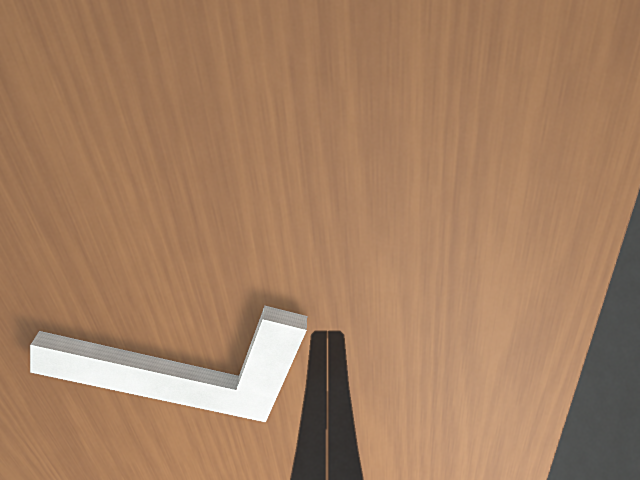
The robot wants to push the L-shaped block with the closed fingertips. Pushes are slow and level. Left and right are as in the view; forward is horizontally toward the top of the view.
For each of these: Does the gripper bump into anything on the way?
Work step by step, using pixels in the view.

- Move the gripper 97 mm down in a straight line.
Path of the gripper's tip: (327, 335) to (328, 171)
Height above the table: 112 mm to 16 mm
Nothing is in the way.
Answer: No
